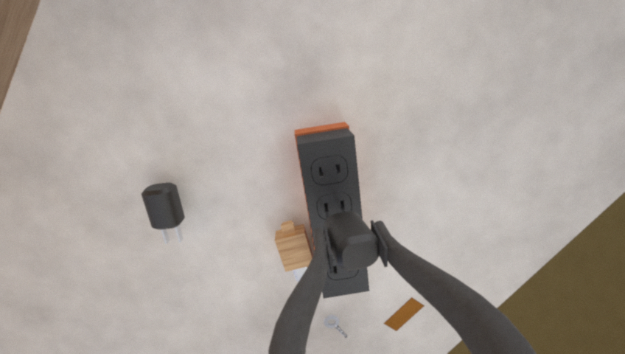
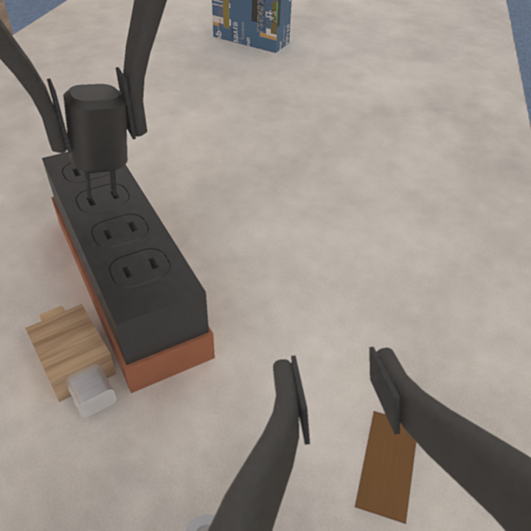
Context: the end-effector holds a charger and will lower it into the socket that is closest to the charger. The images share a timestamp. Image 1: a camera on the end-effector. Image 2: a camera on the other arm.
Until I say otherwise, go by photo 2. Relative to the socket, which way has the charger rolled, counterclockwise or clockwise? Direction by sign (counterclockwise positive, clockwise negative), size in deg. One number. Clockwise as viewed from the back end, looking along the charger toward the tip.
-3

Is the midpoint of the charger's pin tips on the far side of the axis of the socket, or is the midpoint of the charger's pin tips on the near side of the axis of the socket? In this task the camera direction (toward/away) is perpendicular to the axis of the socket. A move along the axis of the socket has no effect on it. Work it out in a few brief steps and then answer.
Photo 2: tip at (101, 194), socket at (102, 197)
Photo 1: tip at (334, 213), socket at (334, 206)
Let g be the gap along the axis, d the offset away from photo 2's camera, and s the offset to the right in photo 2
s ≈ -0.2 mm
In photo 2 it looks 1.9 mm out along the axis: 0.81 g + 0.59 d = 1.9
In photo 1 it looks 5.5 mm out along the axis: 0.45 g - 0.85 d + 0.26 s = 5.5
Solving: g = 5.1 mm, d = -3.8 mm
=> Near side

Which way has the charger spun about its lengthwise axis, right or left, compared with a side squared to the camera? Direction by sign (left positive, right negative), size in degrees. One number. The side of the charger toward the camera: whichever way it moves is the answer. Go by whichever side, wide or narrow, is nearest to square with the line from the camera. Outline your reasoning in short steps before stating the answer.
Across its tip, its midline runs from (87, 196) to (115, 192)
Square to the camera, that would run from (87, 194) to (115, 193)
So it's rolled about 11° right
=> -11

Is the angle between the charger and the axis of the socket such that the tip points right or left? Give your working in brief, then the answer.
Tip at (101, 194)
50 mm back along its center line: (95, 103)
If it were straight, that would be at (80, 106)
The difference has a component of 14.6 px right
At about 2.25 px/mm, that's 14.6 / 2.25 = 6.5 mm
Its back end leans asin(6.5 / 50) = 7° that way, so its tip points left
=> Left

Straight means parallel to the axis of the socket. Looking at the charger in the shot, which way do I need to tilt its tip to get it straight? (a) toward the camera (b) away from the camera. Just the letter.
b

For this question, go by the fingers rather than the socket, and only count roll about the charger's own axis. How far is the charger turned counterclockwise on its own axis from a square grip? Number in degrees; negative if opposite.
0
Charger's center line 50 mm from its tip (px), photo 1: (356, 250)
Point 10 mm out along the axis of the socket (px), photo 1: (336, 212)
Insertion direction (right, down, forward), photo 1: [-0.06, -0.34, 0.94]
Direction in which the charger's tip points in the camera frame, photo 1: [-0.19, -0.31, 0.93]
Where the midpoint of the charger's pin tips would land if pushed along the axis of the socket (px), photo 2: (103, 202)
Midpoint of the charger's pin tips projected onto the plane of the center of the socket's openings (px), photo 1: (333, 210)
